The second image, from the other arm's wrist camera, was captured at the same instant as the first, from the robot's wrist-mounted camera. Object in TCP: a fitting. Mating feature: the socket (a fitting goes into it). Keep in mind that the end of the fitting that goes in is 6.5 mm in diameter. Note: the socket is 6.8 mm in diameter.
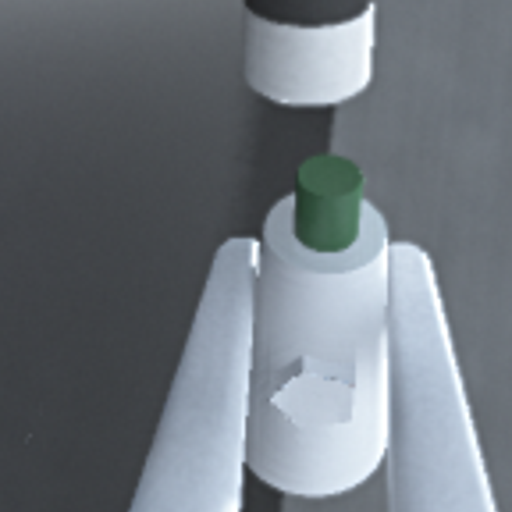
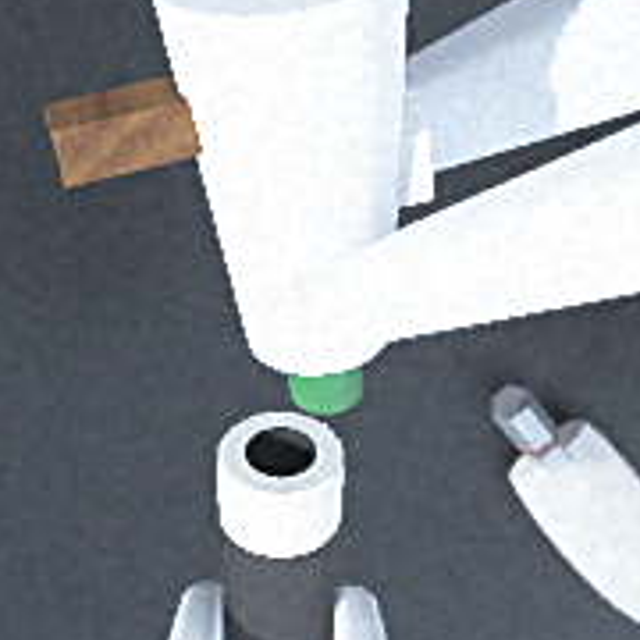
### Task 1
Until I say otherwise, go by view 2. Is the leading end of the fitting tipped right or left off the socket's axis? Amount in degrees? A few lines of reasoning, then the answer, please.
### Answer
Leading end at (327, 390)
30 mm back along its center line: (290, 73)
If it were straight, that would be at (341, 70)
The difference has a component of 50.5 px left
At about 14.14 px/mm, that's 50.5 / 14.14 = 3.6 mm
Its back end leans asin(3.6 / 30) = 7° that way, so its leading end points right
=> 7 degrees right
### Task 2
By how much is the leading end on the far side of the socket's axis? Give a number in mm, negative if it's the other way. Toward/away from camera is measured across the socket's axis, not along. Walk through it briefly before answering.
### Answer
View 2: leading end at (327, 390), socket at (280, 451)
View 1: leading end at (330, 175), socket at (306, 75)
Let g be the gap along the axis, d the offset away from view 2's camera, and s the offset to the right in view 2
s ≈ 4.0 mm
In view 2 it looks 5.4 mm out along the axis: 0.72 g + 0.69 d - 0.02 s = 5.4
In view 1 it looks 2.5 mm across the axis (right is positive): -0.96 d + 0.28 s = 2.5
Solving: g = 9.0 mm, d = -1.4 mm
=> -1.4
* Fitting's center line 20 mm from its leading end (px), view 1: (319, 319)
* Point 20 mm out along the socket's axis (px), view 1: (302, 245)
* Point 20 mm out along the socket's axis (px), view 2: (282, 276)
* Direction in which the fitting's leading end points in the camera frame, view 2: [0.13, 0.75, 0.65]
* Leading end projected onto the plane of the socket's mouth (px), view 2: (323, 463)
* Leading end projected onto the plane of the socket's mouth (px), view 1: (332, 94)
